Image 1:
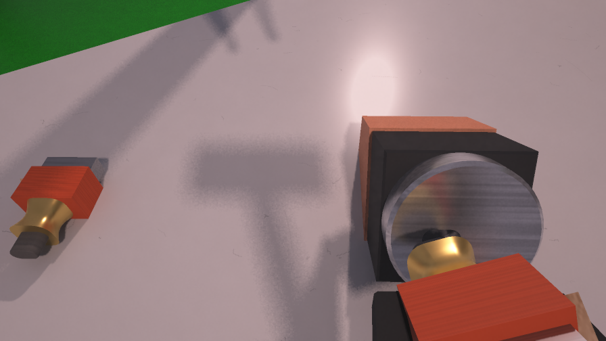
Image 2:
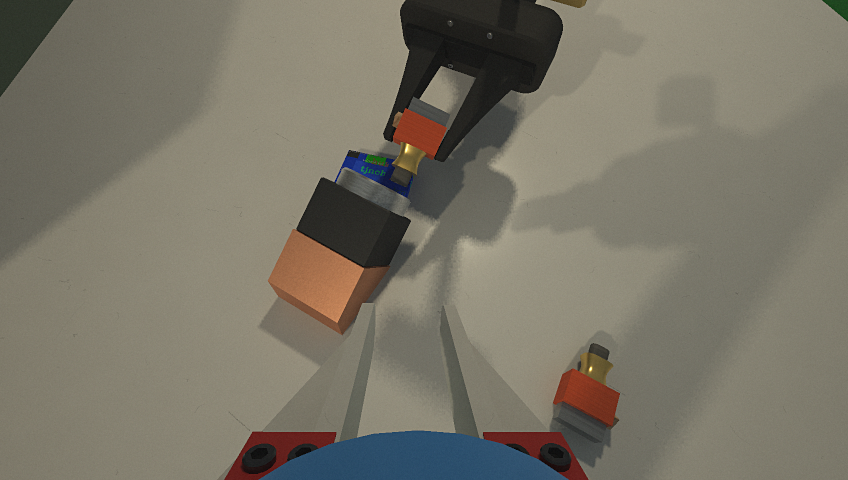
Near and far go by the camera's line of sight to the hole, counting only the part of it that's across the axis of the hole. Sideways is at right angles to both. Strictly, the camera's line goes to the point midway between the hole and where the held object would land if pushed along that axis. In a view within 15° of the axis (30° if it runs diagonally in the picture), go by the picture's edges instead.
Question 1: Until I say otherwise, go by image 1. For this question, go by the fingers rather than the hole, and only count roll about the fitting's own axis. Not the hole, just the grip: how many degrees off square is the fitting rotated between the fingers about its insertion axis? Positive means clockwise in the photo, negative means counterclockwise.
-17°
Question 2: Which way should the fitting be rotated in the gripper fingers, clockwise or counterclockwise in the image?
Clockwise
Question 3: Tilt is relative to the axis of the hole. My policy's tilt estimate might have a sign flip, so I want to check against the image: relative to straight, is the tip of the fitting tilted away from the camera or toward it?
The tip is tilted toward the camera.
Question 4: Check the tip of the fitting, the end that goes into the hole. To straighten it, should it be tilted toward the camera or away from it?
Away from it
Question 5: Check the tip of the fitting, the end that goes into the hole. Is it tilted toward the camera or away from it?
Toward the camera
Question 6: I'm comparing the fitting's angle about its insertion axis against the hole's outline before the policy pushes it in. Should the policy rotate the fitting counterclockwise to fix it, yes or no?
No.
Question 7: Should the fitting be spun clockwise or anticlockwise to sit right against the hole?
clockwise
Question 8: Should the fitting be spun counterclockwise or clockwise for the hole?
Clockwise
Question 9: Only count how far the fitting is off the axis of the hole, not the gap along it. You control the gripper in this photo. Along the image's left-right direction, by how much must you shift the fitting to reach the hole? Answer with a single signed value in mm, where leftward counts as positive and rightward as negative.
-5 mm
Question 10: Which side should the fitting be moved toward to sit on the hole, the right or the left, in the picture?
right
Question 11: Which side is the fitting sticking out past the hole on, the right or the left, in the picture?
left
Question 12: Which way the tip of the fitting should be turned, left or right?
It should be turned to the right.
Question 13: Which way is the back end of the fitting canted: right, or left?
It's canted right.
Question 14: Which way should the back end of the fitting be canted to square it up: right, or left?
It should be canted left.
